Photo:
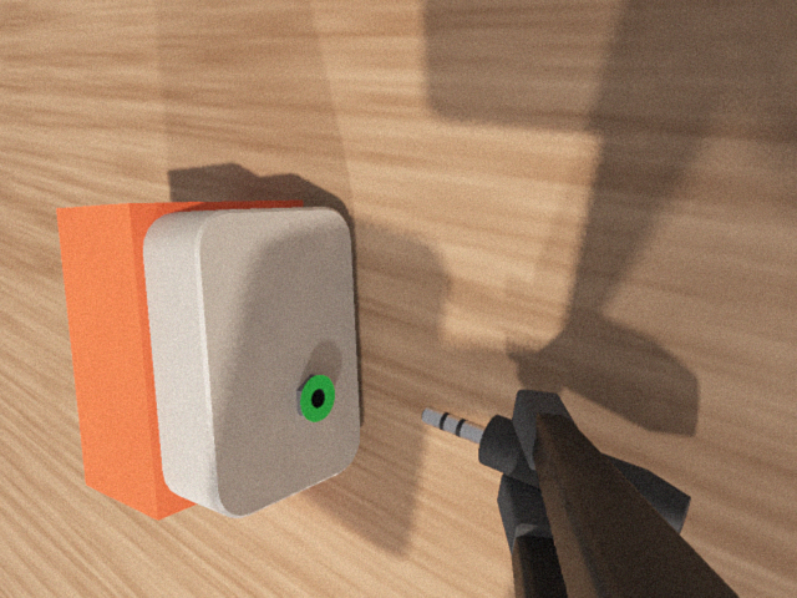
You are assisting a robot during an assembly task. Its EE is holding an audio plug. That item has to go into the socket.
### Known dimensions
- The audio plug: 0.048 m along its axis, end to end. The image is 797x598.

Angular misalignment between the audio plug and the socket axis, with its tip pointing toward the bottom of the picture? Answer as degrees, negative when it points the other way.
-9

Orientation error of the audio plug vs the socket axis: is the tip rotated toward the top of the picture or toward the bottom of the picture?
up

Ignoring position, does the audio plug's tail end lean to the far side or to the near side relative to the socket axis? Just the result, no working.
far side

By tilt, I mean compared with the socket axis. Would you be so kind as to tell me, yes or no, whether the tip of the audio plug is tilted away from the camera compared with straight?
No

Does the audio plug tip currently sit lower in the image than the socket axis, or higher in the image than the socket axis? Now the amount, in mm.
1 mm higher

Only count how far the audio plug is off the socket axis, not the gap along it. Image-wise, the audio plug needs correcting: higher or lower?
Lower

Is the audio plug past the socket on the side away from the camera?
Yes
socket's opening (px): (318, 398)
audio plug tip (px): (424, 413)
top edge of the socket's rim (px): (320, 388)
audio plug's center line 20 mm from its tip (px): (520, 451)
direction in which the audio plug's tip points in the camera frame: [-0.82, -0.24, 0.51]
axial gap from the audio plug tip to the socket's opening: 27 mm
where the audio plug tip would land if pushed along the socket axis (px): (324, 392)
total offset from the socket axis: 2 mm
